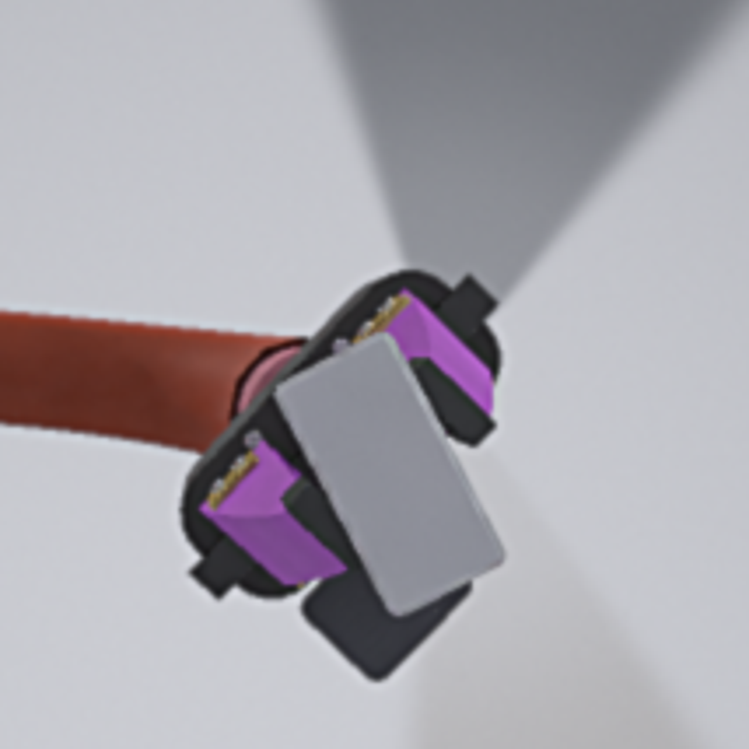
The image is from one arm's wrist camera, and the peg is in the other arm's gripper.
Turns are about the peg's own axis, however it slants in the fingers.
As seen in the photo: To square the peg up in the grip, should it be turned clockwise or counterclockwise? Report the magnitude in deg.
Counterclockwise, 19°
